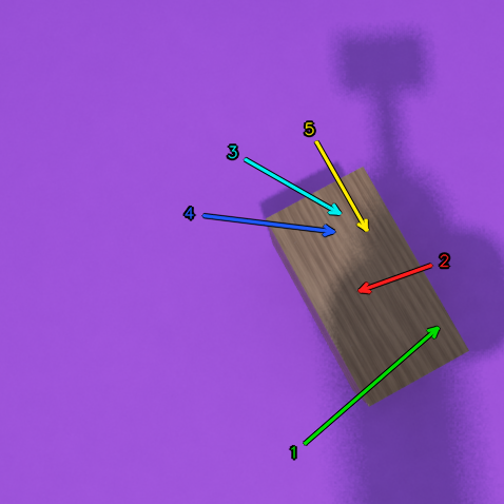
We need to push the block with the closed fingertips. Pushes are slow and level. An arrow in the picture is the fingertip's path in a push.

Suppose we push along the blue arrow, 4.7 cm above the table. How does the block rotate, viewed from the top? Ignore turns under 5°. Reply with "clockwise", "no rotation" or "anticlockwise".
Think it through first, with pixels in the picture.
The push goes from (204, 215) to (333, 231).
In the picture, it goes mostly right.
The center of mass is at (357, 290).
The push's line passes above the center of mass.
Pushing right, above the center of mass, turns it clockwise.
Answer: clockwise
